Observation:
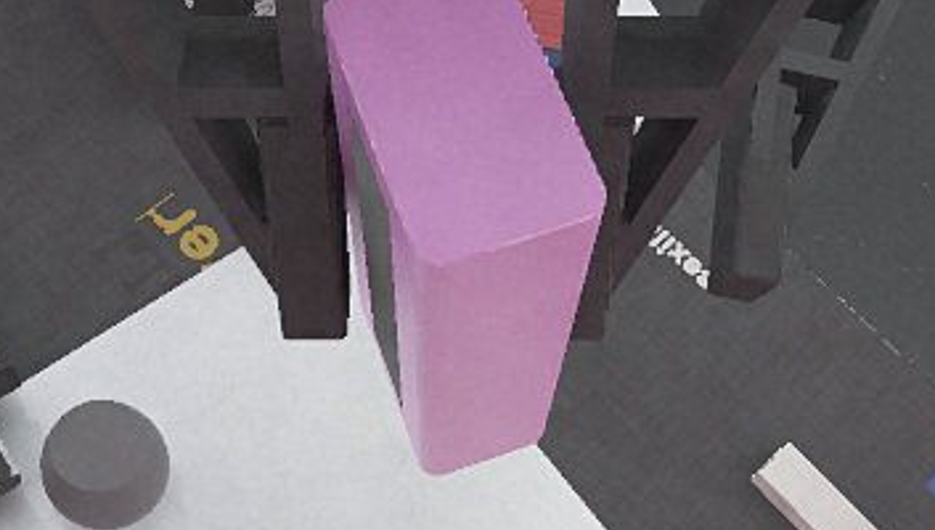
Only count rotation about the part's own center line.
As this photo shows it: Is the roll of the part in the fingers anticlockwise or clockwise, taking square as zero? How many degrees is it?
Anticlockwise, 19°

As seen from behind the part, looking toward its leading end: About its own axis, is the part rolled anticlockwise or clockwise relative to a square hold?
Anticlockwise

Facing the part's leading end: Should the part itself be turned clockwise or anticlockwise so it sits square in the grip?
Anticlockwise
